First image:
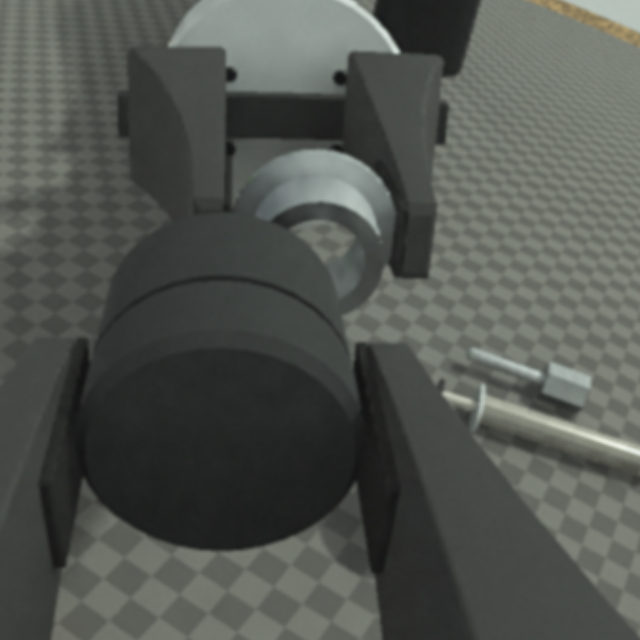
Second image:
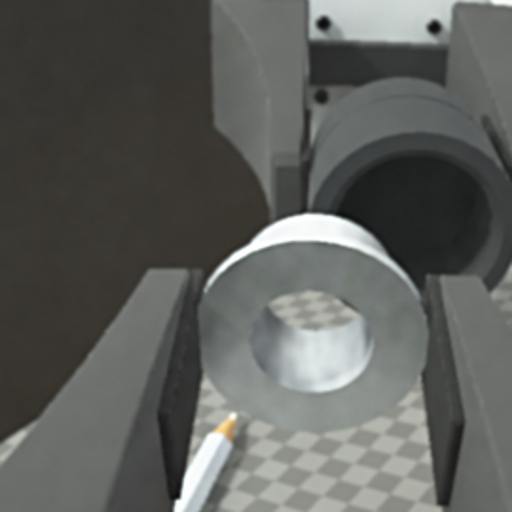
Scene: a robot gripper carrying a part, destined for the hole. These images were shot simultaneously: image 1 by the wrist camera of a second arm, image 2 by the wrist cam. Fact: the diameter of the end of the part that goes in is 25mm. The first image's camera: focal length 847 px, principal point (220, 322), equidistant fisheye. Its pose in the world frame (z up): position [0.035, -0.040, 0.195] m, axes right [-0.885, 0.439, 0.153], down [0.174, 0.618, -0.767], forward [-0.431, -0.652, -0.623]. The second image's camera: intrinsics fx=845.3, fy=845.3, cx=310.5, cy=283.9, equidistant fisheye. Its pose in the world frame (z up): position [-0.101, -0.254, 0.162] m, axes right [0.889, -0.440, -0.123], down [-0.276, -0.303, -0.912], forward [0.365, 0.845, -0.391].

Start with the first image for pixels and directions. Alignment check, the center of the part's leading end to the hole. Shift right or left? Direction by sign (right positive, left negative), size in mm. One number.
-17.6
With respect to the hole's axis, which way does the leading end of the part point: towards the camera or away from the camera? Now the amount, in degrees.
towards, 1 degree
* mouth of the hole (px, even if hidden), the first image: (222, 319)
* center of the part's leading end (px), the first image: (317, 263)
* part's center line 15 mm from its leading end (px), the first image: (314, 229)
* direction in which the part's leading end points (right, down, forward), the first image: [-0.05, 0.51, -0.86]
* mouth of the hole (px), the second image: (415, 233)
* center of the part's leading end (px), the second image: (316, 285)
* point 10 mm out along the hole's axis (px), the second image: (420, 260)
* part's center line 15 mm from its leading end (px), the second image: (311, 339)
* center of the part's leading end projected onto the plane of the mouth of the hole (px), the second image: (317, 229)
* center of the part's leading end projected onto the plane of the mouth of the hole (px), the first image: (328, 319)
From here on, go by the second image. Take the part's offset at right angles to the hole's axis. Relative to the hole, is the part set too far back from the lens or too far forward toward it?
Too far forward toward the lens, 2.7 mm.
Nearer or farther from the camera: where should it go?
farther
